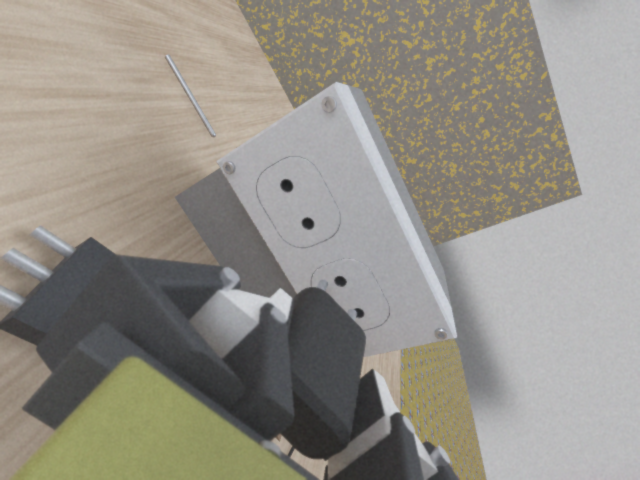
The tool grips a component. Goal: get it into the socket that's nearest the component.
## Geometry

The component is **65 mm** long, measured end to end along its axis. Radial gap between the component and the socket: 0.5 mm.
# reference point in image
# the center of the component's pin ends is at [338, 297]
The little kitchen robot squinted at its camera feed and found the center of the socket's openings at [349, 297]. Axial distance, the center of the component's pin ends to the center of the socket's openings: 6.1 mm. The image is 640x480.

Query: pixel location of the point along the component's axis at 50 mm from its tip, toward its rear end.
[307, 375]
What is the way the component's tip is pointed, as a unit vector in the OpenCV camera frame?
[0.24, -0.30, 0.92]
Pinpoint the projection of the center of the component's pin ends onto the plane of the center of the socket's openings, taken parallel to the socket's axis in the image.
[340, 290]
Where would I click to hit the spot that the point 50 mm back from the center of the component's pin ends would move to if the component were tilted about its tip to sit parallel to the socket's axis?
[304, 387]
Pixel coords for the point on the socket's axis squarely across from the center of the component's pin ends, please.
[347, 305]
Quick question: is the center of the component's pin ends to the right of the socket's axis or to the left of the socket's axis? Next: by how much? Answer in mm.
Left, 5.0 mm
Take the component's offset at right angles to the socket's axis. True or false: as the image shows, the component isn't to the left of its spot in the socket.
False
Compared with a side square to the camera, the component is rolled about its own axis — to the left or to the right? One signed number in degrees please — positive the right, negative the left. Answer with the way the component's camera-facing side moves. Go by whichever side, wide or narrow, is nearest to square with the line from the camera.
27
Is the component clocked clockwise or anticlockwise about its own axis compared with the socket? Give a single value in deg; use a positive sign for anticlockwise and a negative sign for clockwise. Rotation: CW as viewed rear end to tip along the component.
17
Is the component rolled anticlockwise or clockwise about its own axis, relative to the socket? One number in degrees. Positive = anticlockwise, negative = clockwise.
17
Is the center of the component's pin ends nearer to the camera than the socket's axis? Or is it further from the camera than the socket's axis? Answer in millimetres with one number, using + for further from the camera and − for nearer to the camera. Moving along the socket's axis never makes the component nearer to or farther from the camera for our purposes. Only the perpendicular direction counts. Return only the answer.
-2.0
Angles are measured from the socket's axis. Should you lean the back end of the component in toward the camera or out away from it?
away
